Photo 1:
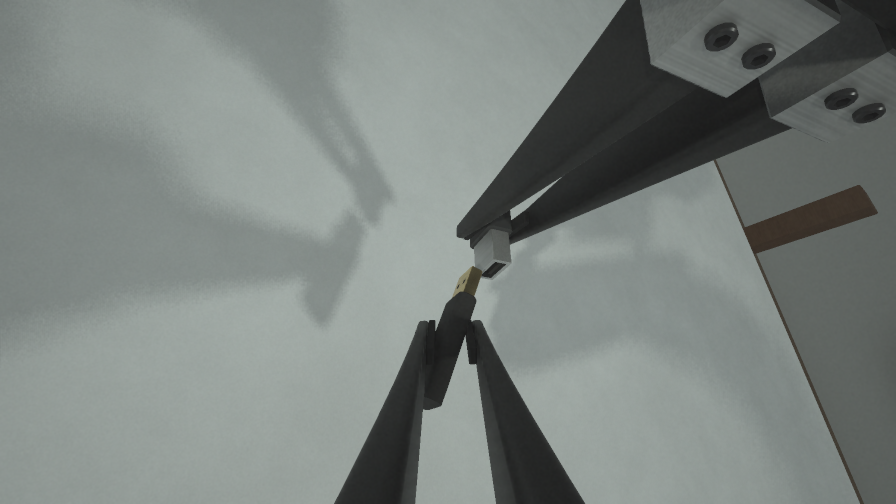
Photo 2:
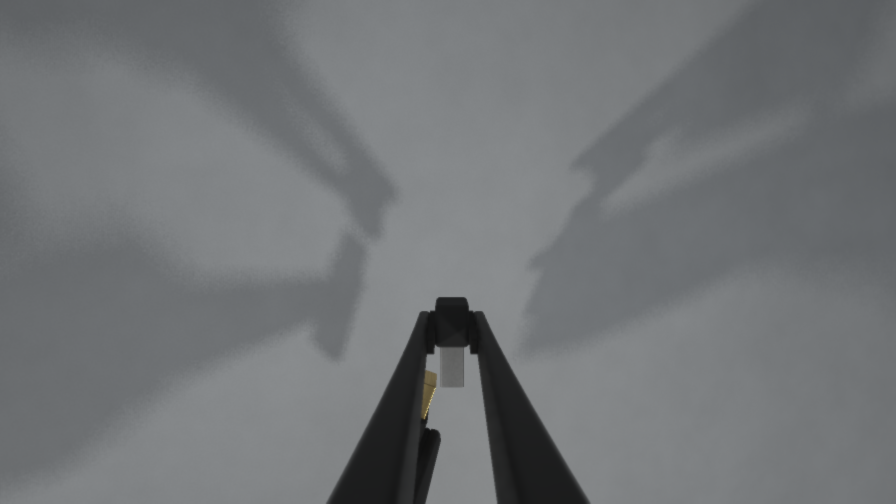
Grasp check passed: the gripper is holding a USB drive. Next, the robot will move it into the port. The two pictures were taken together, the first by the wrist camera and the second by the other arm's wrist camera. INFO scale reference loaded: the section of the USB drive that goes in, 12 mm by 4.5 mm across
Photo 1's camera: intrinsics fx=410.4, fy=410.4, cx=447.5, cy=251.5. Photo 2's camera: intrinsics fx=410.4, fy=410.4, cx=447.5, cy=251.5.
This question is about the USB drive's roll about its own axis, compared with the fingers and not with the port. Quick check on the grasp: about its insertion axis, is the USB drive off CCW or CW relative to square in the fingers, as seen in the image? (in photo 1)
CW
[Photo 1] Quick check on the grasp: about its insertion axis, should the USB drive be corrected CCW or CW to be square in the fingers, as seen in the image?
CCW
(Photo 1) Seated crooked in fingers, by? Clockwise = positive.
+23.8°
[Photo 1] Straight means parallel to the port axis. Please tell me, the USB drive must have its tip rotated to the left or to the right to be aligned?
To the left.
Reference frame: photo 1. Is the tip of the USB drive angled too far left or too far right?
Too far right
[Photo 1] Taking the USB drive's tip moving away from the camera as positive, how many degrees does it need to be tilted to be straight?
-7.1°
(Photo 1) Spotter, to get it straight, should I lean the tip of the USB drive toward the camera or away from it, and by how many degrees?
Toward the camera, 7.1°
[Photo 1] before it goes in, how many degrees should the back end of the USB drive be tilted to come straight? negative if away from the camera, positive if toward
-7.1°
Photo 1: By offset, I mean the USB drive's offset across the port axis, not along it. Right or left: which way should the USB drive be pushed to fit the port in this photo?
It should be pushed to the right.
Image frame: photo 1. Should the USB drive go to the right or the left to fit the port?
It should go to the right.
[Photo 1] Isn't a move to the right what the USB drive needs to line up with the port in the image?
Yes
